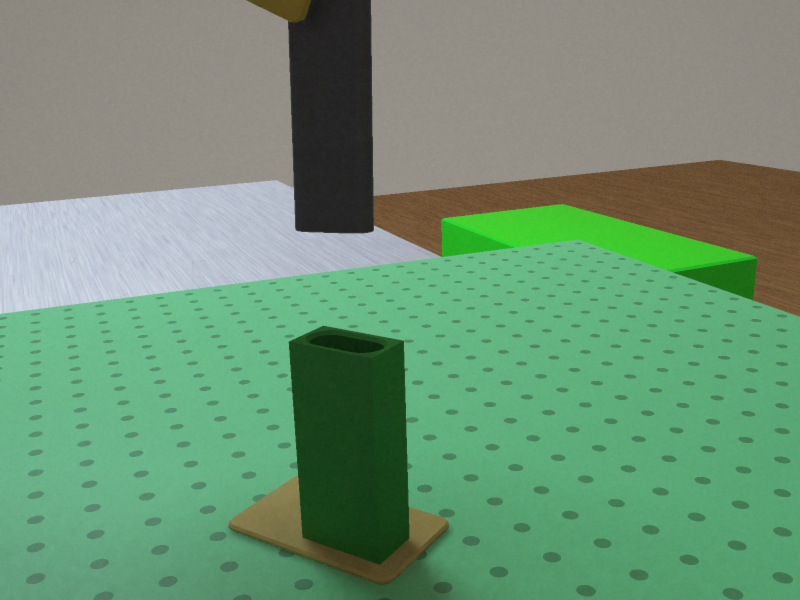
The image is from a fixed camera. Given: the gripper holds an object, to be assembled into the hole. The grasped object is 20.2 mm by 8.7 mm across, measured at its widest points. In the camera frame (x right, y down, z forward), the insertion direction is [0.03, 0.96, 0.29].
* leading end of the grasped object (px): x=334, y=230
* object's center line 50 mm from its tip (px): x=329, y=21
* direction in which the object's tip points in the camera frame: [0.00, 0.97, 0.25]
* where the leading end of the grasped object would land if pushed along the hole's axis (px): x=340, y=339
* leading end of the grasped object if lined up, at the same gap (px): x=340, y=230
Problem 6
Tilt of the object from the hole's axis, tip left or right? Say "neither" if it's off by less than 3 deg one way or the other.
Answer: neither
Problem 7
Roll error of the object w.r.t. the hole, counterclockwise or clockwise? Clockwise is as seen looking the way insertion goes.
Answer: counterclockwise
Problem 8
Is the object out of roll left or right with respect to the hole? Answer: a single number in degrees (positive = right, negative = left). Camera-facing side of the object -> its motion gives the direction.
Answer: 20
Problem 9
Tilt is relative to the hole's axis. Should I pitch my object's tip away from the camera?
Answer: Yes.
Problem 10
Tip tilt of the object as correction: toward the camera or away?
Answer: As correction, the tip should be tilted 3° away from the camera.
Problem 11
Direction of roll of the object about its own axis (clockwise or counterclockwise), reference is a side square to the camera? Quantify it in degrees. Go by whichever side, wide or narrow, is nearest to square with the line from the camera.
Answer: clockwise, 17 deg
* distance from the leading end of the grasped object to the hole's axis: 1.9 mm
